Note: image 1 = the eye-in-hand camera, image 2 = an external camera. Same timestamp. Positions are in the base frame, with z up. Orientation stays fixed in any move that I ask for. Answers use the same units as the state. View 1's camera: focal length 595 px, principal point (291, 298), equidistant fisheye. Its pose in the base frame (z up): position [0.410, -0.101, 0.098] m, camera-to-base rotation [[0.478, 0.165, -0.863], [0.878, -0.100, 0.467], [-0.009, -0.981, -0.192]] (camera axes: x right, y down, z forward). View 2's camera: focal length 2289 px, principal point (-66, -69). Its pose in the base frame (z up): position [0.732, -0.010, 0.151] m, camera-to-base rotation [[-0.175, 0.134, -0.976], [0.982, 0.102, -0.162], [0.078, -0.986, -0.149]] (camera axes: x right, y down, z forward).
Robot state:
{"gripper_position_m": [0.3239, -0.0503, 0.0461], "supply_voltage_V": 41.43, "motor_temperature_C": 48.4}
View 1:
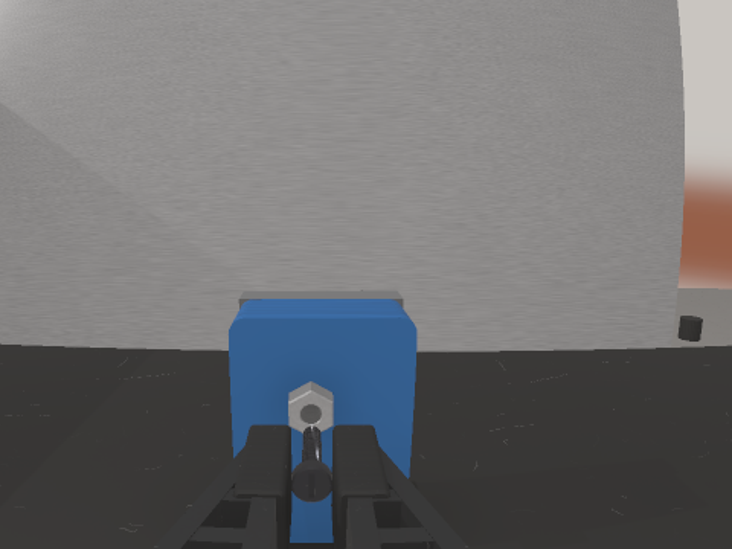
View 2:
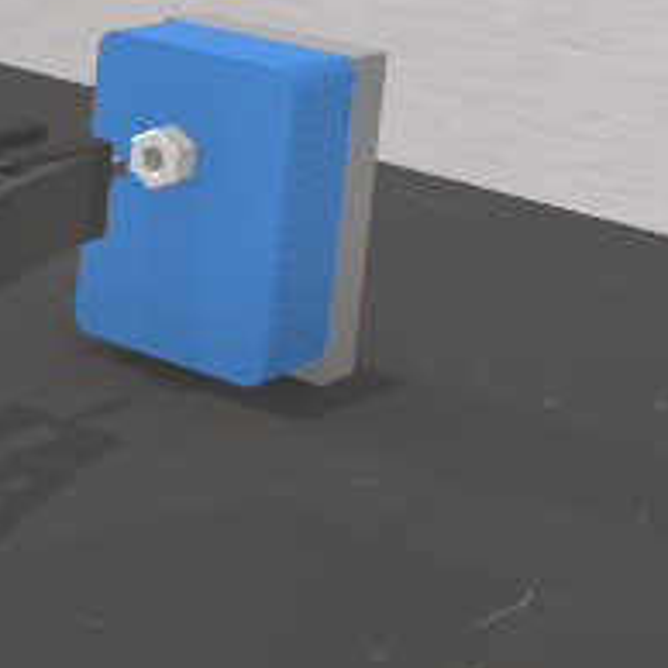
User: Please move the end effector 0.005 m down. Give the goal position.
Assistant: [0.3239, -0.0503, 0.0411]
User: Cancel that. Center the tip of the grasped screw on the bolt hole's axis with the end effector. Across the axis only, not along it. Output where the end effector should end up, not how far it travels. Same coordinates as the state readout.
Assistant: [0.3238, -0.0505, 0.0460]
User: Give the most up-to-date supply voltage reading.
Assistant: 41.43 V
